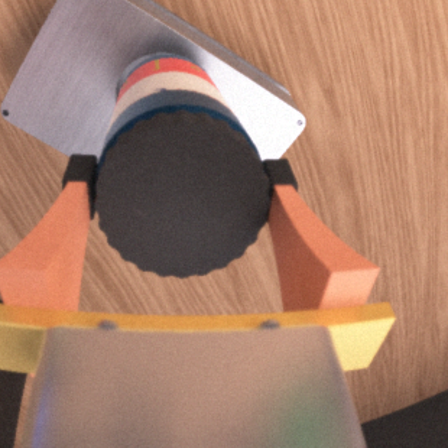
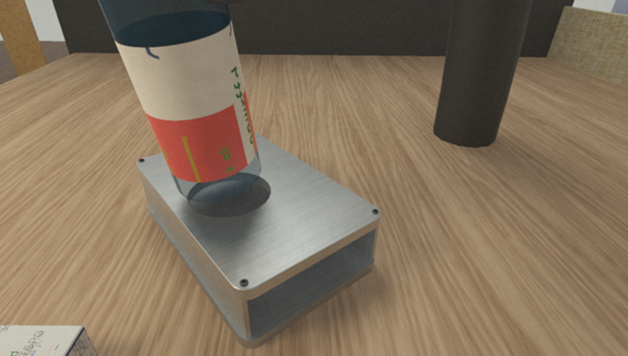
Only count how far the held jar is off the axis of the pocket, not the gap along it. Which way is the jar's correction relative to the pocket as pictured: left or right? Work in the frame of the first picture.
Left
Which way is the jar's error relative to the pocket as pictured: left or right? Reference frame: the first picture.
Right
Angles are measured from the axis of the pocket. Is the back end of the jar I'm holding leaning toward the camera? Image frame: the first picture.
Yes.
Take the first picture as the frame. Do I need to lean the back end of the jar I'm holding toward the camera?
No.
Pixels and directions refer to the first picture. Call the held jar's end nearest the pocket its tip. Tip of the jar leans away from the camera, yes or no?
Yes
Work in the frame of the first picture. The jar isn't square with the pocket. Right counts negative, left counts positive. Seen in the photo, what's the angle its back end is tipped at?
-2°
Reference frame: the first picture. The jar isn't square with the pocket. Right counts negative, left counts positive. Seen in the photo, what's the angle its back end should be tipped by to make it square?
2°
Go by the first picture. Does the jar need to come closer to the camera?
No.
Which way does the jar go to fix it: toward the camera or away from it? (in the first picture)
Away from the camera, 4.0 mm.
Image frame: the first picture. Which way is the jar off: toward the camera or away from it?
Toward the camera, 4.0 mm.
